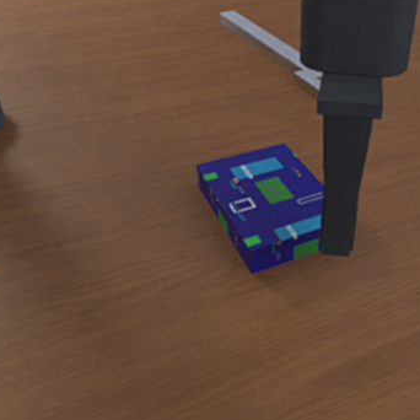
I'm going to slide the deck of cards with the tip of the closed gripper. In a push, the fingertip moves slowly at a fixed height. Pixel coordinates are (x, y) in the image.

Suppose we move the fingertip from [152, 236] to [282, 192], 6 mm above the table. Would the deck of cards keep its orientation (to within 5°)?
No
